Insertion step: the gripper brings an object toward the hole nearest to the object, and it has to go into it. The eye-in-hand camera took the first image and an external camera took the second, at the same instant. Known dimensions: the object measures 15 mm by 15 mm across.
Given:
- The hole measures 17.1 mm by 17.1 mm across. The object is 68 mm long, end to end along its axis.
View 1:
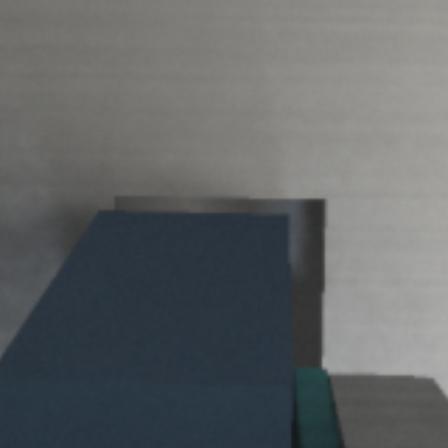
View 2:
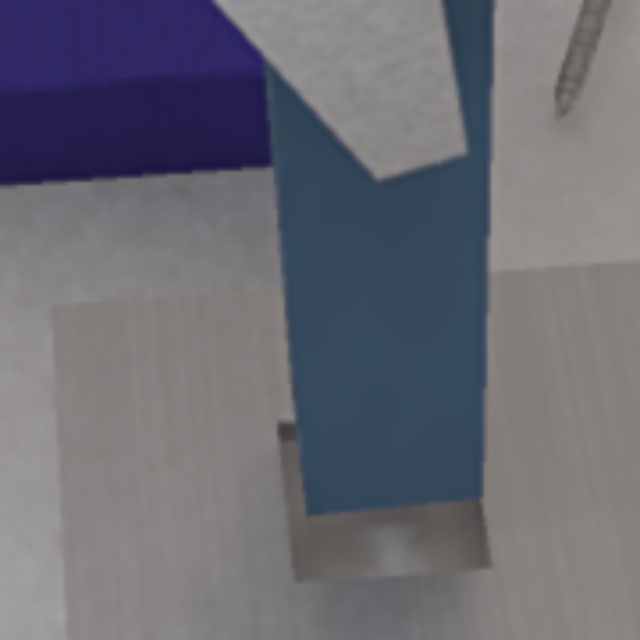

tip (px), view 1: [192, 306]
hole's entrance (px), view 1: [218, 302]
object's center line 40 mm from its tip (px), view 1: [166, 413]
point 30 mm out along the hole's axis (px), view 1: [228, 351]
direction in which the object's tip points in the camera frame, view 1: [0.05, -0.12, 0.99]
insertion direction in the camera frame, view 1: [-0.01, -0.06, 1.00]
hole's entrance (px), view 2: [382, 493]
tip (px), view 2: [384, 438]
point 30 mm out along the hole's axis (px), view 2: [397, 278]
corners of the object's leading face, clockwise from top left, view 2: [290, 380], [460, 362], [483, 498], [306, 516]
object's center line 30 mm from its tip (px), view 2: [377, 198]
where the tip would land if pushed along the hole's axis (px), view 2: [382, 472]
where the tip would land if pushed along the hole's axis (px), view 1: [191, 298]
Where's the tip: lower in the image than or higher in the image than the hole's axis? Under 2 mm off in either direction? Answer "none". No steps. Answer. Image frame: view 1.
none
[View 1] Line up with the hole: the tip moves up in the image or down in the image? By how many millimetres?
0 mm
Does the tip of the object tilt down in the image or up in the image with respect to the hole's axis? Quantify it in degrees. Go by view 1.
up, 3.0 degrees
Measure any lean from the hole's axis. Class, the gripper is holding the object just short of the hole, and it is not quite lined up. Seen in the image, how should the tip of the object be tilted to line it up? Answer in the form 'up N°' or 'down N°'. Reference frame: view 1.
down 3.0°
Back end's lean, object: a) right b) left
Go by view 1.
b
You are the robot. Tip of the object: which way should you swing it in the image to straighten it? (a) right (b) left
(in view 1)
b
